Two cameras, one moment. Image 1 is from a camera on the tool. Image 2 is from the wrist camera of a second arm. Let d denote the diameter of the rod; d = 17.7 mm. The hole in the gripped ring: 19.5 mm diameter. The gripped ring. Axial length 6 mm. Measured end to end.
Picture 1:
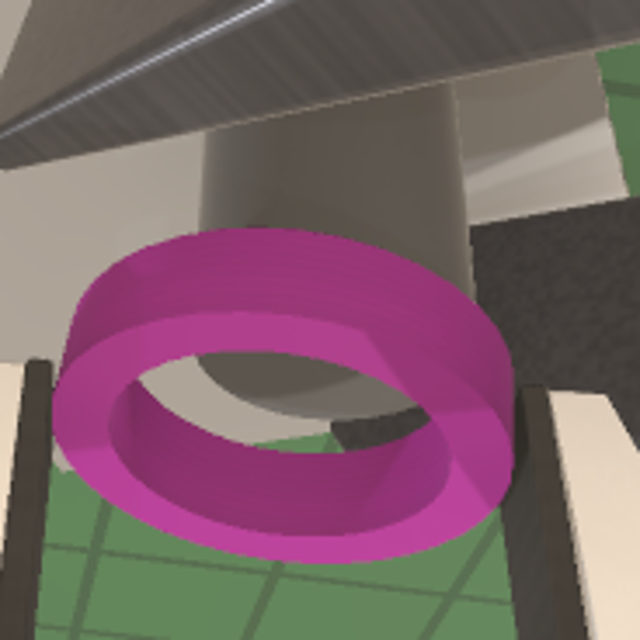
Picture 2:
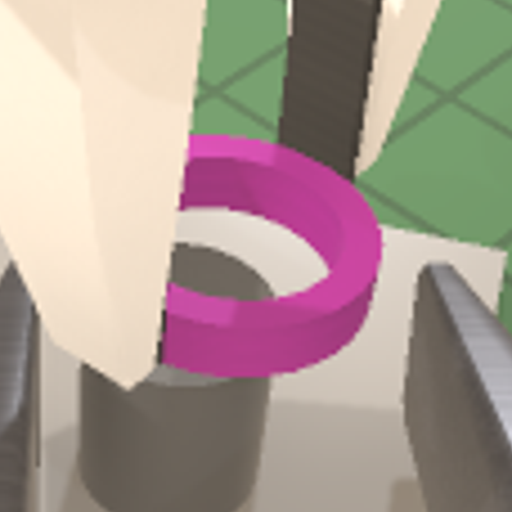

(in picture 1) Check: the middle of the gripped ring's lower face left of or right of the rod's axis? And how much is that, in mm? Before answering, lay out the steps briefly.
Leading end at [288, 365], rod at [333, 342]
Gap along the axis ≈ 3.4 mm
Pushed straight on, it lands at [288, 318]
Its miss has a component of 44.8 px left
Scale that way ≈ 16.4 px/mm
Offset = 44.8 / 16.4 = 2.7 mm
So: Left, 2.7 mm

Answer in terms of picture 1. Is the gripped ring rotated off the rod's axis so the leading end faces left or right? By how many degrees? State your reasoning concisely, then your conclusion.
Leading end at [288, 365]
10 mm back along its center line: [268, 516]
If it were straight, that would be at [286, 517]
The difference has a component of 17.8 px left
At about 18.35 px/mm, that's 17.8 / 18.35 = 1.0 mm
Its tail end leans asin(1.0 / 10) = 6° that way, so its leading end points right
So: Right, 6 degrees

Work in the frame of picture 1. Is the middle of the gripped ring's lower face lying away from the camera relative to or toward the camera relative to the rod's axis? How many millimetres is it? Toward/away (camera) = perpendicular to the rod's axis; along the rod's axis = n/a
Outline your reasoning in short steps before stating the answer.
Picture 1: leading end at [288, 365], rod at [333, 342]
Picture 2: leading end at [222, 277], rod at [180, 312]
Let g be the gap along the axis, d the offset away from picture 1's camera, and s the offset to the right in picture 1
s ≈ -2.7 mm
In picture 1 it looks 1.3 mm out along the axis: 0.82 g + 0.58 d + 0.01 s = 1.3
In picture 2 it looks 3.4 mm across the axis (right is positive): -0.89 d - 0.46 s = 3.4
Solving: g = 3.3 mm, d = -2.4 mm
So: Toward, 2.4 mm
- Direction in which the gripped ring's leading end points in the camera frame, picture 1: [0.14, -0.72, 0.68]
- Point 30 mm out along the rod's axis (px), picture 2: [203, 39]
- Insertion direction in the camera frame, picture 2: [-0.04, 0.67, 0.74]
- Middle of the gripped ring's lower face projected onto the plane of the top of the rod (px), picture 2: [219, 304]
